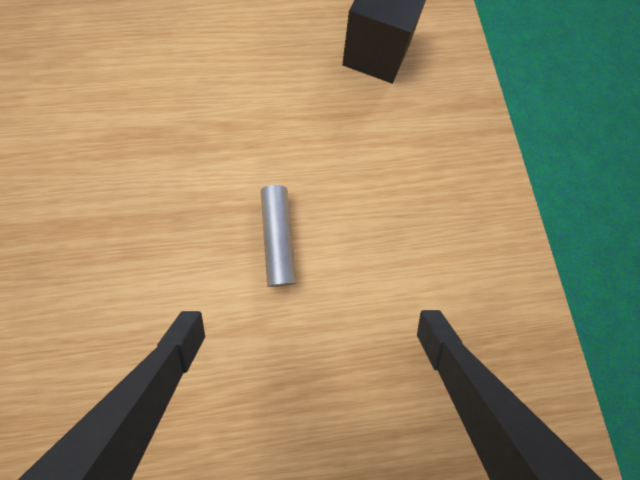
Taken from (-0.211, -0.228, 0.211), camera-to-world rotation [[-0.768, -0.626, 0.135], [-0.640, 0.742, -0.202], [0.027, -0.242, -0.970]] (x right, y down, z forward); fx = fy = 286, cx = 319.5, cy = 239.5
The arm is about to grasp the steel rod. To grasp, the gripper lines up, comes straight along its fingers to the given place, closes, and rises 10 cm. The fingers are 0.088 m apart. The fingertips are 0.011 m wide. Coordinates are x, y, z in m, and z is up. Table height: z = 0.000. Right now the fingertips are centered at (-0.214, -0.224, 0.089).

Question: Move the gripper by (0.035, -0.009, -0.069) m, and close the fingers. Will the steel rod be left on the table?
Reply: Yes

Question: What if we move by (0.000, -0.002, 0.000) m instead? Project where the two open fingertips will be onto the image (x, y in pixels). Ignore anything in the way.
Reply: (207, 320) and (420, 319)

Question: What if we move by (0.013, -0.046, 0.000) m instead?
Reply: (257, 222) and (452, 223)

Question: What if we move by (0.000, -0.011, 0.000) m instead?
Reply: (223, 303) and (432, 302)

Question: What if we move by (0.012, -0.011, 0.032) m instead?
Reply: (164, 276) and (441, 275)

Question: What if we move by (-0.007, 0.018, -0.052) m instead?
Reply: (223, 353) and (377, 352)

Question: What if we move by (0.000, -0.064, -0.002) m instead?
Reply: (305, 213) and (493, 214)

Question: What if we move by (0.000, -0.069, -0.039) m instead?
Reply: (313, 227) and (460, 227)

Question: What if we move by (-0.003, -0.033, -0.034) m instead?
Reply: (274, 276) and (434, 275)
